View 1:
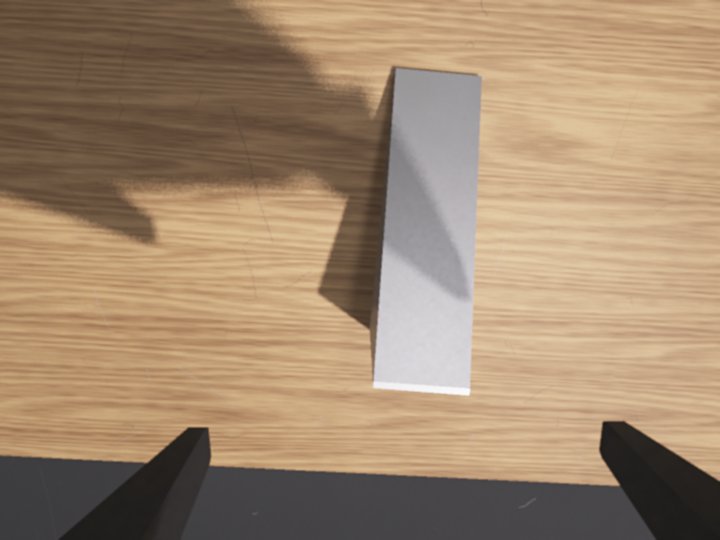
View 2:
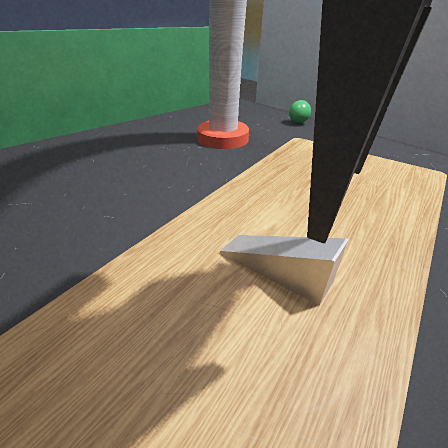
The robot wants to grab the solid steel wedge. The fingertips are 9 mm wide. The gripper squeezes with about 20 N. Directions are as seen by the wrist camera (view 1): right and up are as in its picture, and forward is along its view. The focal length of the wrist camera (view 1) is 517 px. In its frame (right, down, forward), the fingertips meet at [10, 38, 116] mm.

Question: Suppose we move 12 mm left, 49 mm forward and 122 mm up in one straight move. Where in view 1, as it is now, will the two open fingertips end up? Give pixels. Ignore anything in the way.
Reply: [216, 8] and [492, 4]

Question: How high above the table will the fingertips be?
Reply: 11 mm

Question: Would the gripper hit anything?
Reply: No.

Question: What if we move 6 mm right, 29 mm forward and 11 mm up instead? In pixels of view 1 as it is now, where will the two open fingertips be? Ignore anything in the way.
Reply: [261, 366] and [573, 361]
